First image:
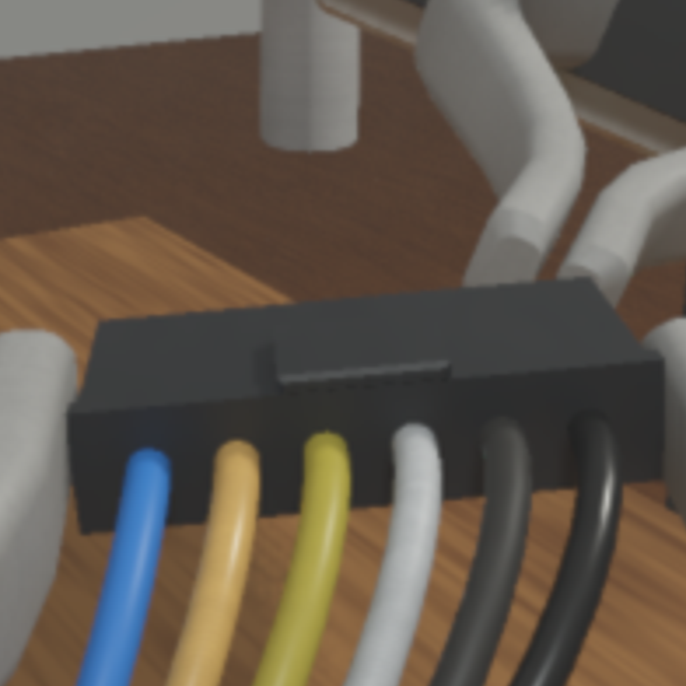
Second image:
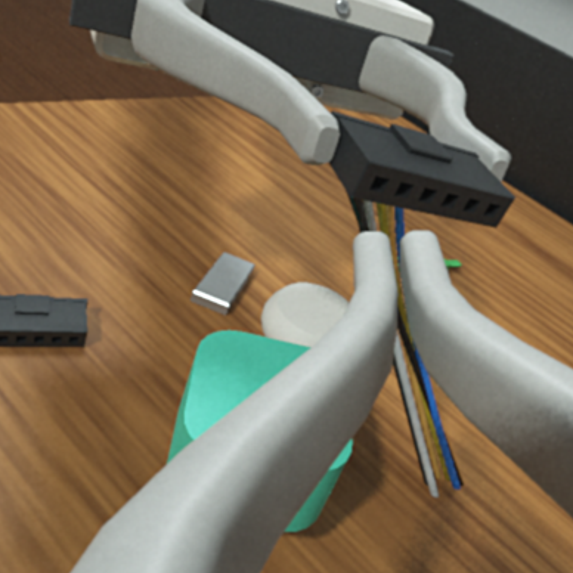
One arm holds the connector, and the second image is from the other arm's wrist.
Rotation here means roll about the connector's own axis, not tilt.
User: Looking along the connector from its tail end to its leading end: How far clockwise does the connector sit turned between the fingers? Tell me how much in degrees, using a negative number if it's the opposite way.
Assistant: -4
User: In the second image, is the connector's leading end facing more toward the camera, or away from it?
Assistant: Toward
